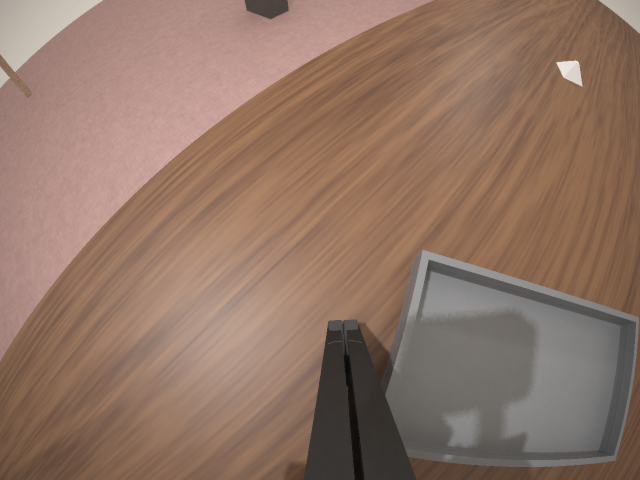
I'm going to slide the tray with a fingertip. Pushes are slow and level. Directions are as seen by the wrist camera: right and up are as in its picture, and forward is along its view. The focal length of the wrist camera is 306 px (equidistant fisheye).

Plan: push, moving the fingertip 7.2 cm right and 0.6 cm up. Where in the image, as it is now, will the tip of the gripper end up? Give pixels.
(477, 317)

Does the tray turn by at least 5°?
Yes.
